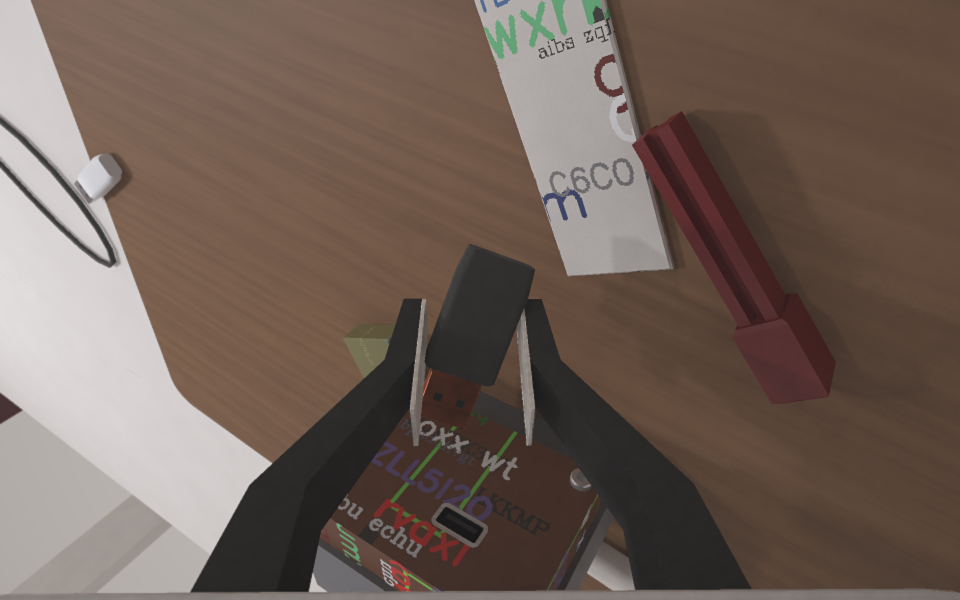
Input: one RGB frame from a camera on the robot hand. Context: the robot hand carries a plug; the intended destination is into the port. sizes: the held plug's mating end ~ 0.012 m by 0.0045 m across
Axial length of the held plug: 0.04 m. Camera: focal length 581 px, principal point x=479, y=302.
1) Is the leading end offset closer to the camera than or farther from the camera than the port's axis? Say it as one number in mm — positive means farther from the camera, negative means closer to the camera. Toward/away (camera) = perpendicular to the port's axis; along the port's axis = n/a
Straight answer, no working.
3

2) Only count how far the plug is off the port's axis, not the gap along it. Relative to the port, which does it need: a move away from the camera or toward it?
toward

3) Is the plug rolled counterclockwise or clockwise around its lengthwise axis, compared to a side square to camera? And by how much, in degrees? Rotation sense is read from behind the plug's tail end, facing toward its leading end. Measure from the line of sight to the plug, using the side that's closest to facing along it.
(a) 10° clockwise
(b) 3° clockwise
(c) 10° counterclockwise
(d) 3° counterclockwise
c

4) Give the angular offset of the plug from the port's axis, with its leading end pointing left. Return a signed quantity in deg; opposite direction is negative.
22

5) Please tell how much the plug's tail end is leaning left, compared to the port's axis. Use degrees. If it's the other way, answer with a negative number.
-22

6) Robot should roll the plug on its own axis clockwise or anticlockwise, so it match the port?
clockwise

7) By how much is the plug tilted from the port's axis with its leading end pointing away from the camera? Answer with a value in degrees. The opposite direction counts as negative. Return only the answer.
-26

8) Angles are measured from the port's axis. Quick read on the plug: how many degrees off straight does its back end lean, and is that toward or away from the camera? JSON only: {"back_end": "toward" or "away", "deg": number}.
{"back_end": "away", "deg": 26}
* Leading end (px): x=440, y=418
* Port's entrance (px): x=459, y=524
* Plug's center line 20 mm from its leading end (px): x=470, y=339
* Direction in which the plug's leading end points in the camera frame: [-0.35, 0.92, 0.17]
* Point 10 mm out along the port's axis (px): x=459, y=503
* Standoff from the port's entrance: 41 mm
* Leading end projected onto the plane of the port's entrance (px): x=445, y=516
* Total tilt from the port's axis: 34°
